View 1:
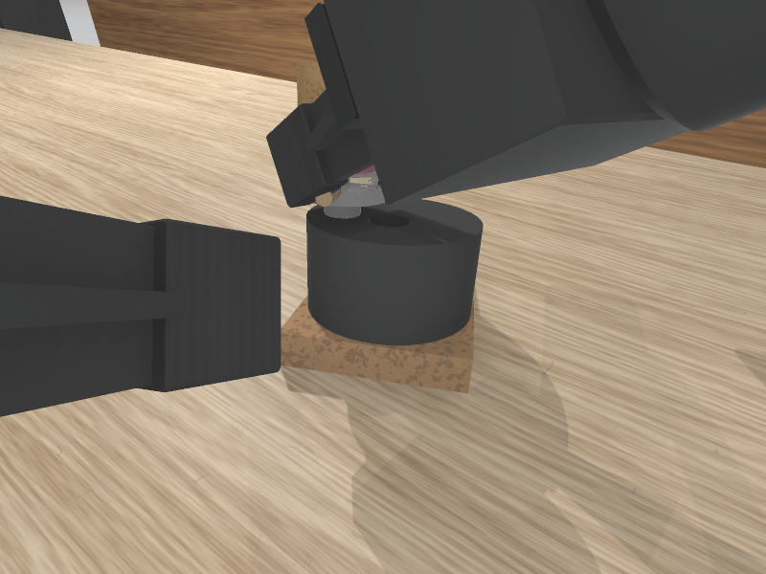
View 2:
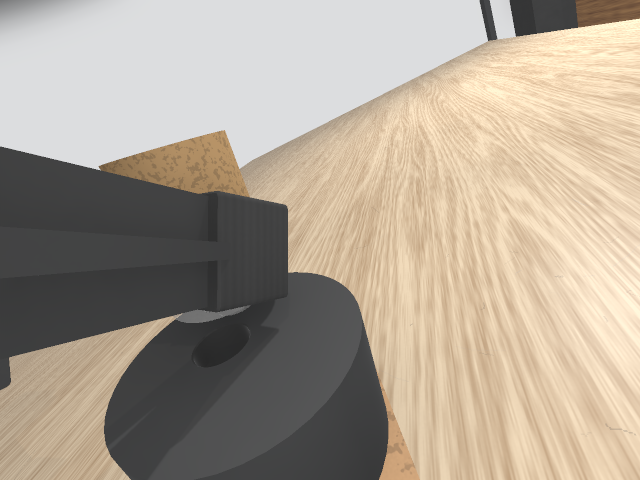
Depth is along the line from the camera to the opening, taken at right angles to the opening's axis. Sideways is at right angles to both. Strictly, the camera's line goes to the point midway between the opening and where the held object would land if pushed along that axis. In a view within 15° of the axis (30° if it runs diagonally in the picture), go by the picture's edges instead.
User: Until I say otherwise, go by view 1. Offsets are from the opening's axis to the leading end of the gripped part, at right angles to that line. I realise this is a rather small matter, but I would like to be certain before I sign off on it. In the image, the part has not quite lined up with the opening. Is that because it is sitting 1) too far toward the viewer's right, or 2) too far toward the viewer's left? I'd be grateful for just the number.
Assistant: 2
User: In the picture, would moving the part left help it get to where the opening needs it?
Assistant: No
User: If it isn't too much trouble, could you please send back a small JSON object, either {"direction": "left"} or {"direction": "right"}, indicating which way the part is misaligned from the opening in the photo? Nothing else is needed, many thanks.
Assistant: {"direction": "left"}
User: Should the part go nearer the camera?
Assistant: Yes
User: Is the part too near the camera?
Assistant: No
